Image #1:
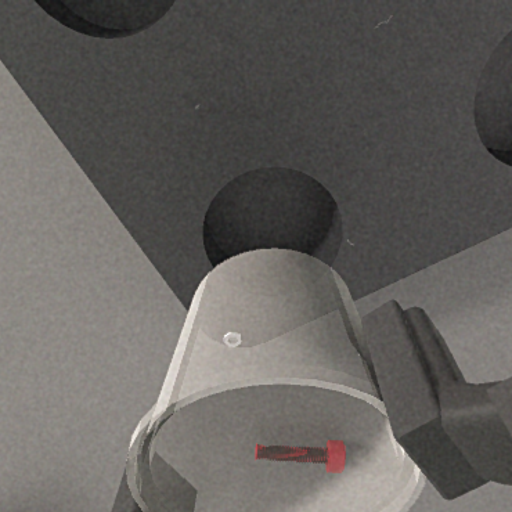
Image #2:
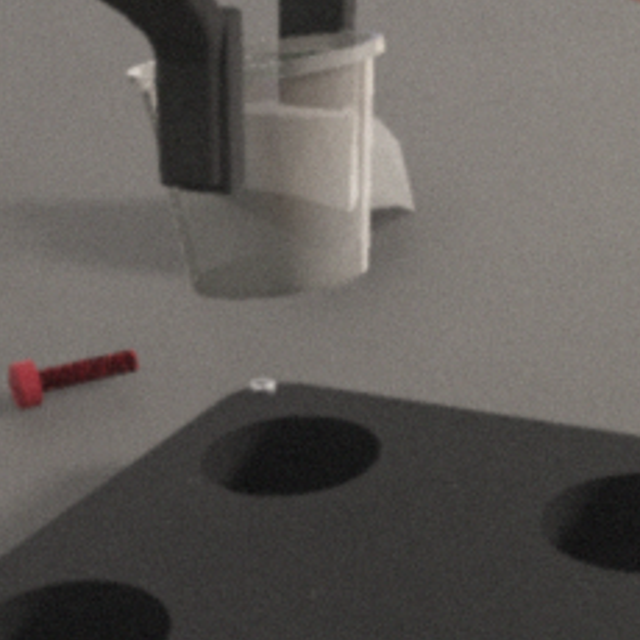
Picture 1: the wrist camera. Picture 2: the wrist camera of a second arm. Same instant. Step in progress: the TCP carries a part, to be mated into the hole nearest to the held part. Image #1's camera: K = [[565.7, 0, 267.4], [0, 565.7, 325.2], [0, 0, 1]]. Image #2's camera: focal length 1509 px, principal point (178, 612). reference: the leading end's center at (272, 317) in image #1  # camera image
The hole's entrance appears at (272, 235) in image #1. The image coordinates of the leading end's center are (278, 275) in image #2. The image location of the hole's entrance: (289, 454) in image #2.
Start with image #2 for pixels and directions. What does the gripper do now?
Swing the part's rear end 6 degrees nearer to the camera, pivoting on its leading end. Move the part 0.9 mm to the left and 1.9 mm nearer to the camera. Then push it straight in.
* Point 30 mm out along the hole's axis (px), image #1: (282, 311)
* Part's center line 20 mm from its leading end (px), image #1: (274, 406)
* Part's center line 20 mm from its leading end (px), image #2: (263, 142)
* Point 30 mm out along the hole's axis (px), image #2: (273, 278)
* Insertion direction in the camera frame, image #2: [0.12, 0.85, 0.52]
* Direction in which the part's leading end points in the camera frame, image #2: [0.14, 0.90, 0.42]
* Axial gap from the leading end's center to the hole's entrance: 29.6 mm
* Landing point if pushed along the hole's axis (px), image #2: (294, 448)
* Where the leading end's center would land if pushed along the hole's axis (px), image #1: (265, 241)

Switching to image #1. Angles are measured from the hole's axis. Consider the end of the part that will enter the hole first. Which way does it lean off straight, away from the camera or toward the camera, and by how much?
Toward the camera, 6°

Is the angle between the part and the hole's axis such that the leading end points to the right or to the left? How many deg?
3 degrees right

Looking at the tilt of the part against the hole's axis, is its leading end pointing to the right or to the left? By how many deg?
3 degrees right

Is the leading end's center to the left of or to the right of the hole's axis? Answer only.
Left

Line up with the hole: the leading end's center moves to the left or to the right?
Right
